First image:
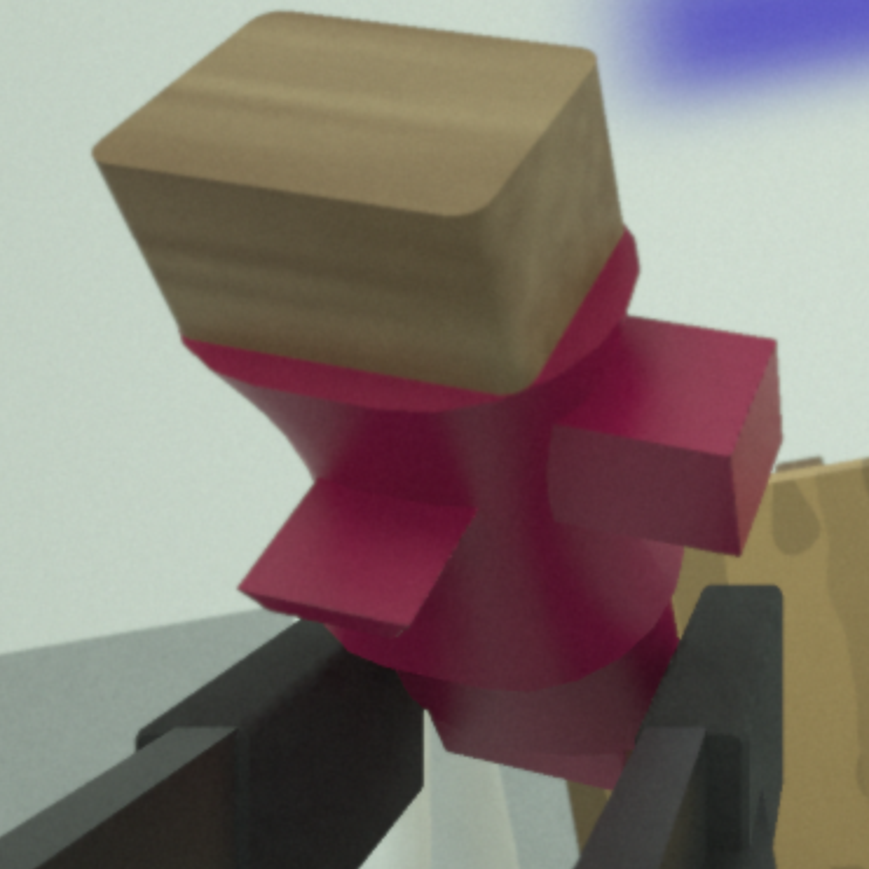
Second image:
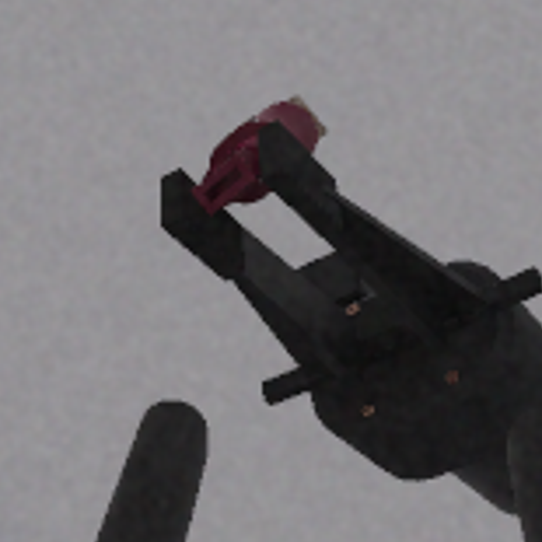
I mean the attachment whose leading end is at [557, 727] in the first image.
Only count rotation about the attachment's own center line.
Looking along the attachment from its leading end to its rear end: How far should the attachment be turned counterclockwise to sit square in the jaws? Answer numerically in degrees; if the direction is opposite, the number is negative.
-13

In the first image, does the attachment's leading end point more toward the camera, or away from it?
Away

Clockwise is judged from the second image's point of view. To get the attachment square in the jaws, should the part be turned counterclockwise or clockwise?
Clockwise

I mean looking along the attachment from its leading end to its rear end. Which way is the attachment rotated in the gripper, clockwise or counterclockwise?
Counterclockwise

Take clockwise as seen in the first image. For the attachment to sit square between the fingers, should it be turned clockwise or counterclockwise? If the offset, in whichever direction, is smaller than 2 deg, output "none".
Counterclockwise
